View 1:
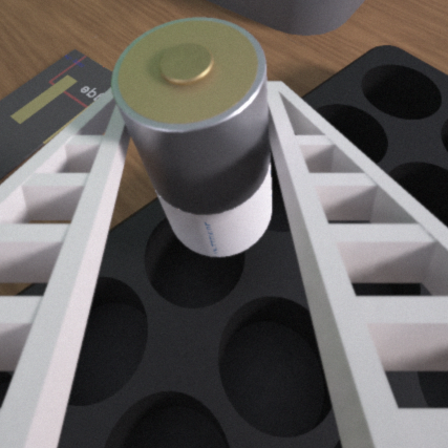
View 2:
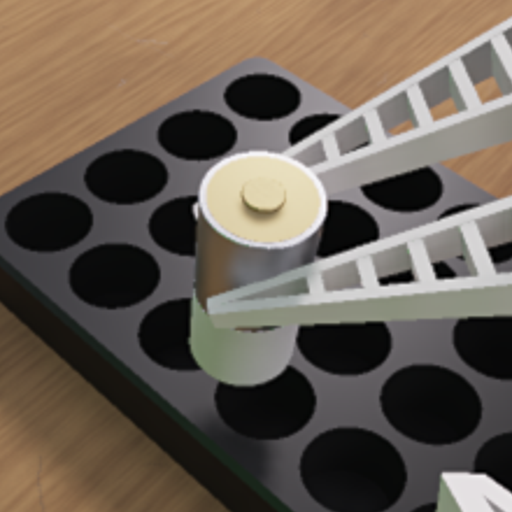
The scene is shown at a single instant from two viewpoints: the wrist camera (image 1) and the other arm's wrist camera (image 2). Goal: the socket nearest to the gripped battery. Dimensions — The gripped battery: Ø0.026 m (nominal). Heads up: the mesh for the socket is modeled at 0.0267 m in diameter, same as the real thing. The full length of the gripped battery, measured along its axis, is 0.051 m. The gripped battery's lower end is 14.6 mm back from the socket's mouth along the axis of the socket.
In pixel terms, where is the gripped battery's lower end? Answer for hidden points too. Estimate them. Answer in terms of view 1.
[219, 204]

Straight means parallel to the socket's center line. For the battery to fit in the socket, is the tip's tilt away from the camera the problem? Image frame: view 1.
Yes

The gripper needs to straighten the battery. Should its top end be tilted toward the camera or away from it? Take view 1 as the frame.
away

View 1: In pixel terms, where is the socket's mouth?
[194, 253]

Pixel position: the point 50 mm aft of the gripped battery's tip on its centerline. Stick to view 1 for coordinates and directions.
[186, 66]

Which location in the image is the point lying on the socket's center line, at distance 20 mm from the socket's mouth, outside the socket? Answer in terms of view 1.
[190, 217]

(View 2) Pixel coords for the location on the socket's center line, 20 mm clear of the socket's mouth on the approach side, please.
[270, 348]

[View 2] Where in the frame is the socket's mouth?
[265, 398]

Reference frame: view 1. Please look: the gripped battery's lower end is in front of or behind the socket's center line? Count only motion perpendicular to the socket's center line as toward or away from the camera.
behind

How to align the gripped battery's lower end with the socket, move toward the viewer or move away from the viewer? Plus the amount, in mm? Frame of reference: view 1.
toward, 5.7 mm

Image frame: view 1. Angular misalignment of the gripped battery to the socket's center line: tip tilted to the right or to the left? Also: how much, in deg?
right, 6 deg

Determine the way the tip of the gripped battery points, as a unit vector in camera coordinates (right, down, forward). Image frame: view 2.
[-0.06, 0.46, 0.89]

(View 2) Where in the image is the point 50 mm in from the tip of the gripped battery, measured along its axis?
[263, 197]

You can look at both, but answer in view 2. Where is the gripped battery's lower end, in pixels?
[241, 342]

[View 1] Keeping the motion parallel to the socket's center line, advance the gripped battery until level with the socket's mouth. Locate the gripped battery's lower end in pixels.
[220, 231]

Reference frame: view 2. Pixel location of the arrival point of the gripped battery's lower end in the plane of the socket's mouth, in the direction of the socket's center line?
[239, 379]
